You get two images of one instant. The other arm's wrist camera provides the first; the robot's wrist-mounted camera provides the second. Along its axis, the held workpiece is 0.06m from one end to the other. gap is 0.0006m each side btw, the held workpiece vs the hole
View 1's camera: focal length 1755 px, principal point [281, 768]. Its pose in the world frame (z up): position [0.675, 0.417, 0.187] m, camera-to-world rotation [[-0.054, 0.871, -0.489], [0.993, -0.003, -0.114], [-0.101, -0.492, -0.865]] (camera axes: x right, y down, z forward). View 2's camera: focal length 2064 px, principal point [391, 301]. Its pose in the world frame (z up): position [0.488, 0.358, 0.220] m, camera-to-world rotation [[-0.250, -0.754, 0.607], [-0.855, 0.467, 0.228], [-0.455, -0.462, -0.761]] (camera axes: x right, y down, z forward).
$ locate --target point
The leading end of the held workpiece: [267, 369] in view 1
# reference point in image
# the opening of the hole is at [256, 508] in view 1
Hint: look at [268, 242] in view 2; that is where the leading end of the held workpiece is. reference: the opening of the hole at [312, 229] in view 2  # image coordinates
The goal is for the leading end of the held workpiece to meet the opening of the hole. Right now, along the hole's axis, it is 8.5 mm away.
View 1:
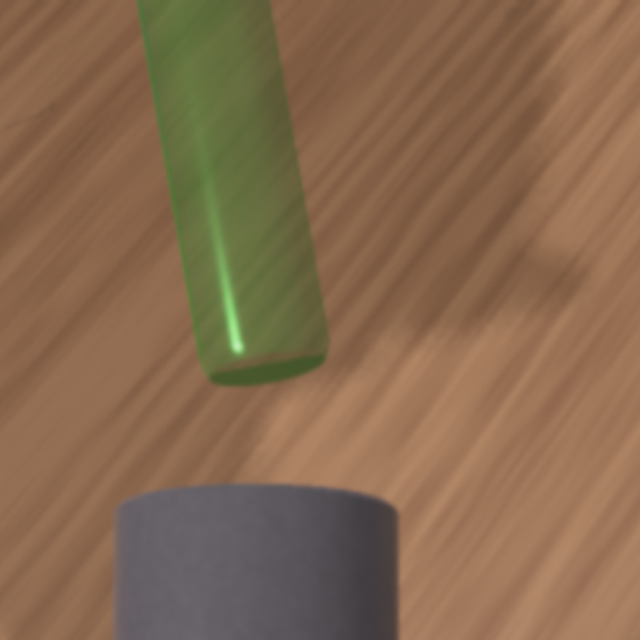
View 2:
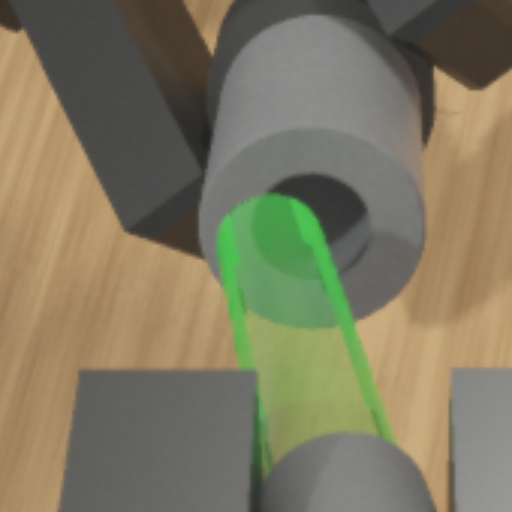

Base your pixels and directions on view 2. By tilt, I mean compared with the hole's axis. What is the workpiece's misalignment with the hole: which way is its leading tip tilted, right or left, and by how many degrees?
Left, 7 degrees
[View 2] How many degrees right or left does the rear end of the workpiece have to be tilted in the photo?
7° left.
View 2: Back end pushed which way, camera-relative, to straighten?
Away from the camera.
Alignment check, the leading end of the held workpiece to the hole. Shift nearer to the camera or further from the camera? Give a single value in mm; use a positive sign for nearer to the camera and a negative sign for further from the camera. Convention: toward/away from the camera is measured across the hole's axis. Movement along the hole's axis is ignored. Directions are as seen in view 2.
-2.5
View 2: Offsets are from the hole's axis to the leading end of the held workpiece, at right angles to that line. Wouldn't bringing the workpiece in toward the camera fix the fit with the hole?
No
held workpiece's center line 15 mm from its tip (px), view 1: [228, 147]
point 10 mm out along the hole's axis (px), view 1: [256, 363]
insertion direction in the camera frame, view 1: [0.00, 1.00, -0.02]
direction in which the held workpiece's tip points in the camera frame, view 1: [0.17, 0.98, -0.03]
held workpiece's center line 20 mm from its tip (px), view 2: [293, 332]
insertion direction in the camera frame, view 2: [-0.01, -0.45, 0.89]
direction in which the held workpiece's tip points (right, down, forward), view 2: [-0.14, -0.35, 0.93]
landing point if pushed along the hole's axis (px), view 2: [273, 199]
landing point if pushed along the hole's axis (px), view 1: [267, 497]
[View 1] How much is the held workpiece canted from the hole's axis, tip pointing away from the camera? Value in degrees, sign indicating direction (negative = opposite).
0
